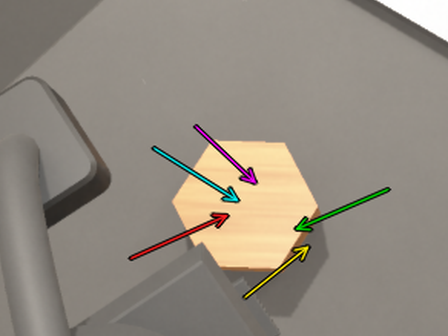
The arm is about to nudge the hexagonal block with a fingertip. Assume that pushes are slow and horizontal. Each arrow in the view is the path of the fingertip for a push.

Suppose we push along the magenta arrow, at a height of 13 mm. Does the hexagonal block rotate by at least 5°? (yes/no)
yes
